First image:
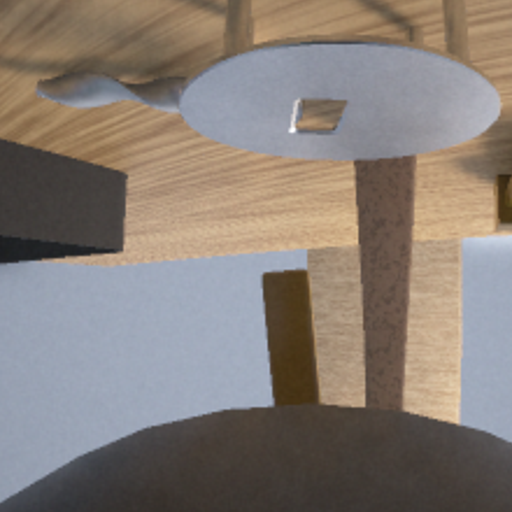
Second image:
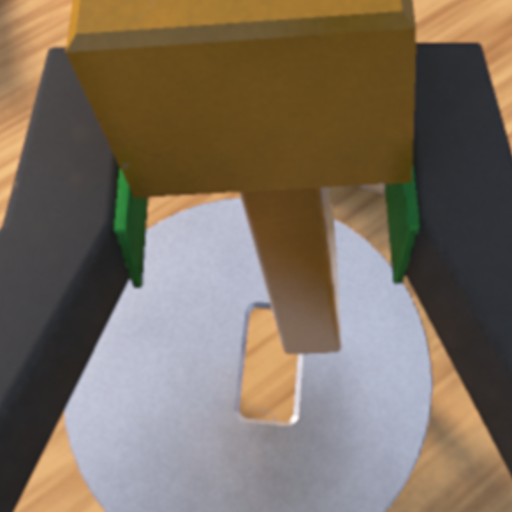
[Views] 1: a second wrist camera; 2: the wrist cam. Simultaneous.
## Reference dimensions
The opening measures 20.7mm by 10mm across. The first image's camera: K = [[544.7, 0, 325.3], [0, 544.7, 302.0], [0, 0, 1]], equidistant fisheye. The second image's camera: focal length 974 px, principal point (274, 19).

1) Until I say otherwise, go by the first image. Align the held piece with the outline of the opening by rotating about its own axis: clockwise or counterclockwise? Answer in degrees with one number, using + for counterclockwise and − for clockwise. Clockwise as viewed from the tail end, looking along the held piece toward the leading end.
-6
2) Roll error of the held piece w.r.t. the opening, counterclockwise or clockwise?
Counterclockwise
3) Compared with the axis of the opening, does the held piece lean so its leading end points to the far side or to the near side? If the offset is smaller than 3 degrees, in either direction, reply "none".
none
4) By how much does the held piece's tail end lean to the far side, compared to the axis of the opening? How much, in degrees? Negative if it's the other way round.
1
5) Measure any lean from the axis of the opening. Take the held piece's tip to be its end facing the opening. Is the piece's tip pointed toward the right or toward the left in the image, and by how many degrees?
Toward the left, 6°
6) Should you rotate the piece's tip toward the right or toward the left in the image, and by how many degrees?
Toward the right, 6°
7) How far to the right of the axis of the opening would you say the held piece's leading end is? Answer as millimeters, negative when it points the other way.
-6.4
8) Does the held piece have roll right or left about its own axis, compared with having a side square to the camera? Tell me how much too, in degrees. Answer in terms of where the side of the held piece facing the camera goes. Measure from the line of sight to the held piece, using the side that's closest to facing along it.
Left, 3 degrees
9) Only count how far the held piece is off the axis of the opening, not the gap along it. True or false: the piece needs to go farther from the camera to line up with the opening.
False
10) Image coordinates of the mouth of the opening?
(319, 118)
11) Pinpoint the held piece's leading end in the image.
(287, 273)
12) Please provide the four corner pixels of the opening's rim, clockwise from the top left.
(299, 99), (349, 102), (335, 134), (293, 132)
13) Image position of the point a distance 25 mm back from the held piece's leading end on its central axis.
(298, 390)
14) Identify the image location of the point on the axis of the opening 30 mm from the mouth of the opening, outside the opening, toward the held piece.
(317, 253)
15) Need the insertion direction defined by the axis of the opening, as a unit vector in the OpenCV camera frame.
[0.01, -1.00, 0.02]
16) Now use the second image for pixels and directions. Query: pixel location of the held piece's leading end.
(310, 292)
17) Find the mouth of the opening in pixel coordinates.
(271, 361)
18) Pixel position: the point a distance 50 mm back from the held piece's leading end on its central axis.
(281, 137)
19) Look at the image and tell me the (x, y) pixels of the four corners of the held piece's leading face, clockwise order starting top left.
(284, 239), (332, 237), (338, 350), (286, 352)
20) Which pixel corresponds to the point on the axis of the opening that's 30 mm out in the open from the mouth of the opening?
(270, 305)
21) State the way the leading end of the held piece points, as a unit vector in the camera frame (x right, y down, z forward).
[0.10, 0.60, 0.80]
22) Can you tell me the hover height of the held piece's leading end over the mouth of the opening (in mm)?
34.2 mm
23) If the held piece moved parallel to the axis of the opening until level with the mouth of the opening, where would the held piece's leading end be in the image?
(304, 358)
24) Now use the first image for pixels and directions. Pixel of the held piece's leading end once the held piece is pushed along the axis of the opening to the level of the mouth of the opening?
(290, 119)
